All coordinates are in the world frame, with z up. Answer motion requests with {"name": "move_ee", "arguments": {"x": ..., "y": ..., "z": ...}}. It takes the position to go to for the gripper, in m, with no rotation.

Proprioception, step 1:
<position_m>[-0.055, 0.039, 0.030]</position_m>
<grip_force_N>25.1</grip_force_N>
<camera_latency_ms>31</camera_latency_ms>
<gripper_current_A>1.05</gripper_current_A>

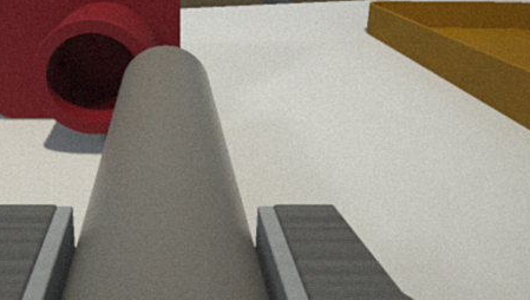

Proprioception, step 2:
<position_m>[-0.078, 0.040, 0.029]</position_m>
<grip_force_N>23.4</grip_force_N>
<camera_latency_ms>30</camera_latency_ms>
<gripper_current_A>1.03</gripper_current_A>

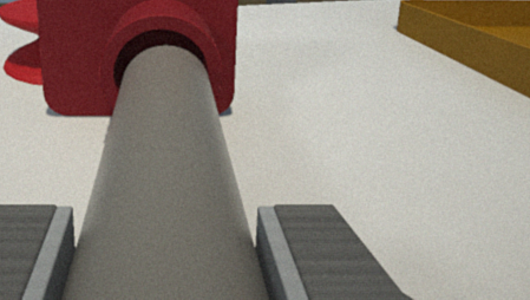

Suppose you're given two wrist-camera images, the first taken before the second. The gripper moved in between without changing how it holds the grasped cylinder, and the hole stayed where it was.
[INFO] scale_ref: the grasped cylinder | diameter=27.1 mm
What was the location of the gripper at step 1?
[-0.055, 0.039, 0.030]
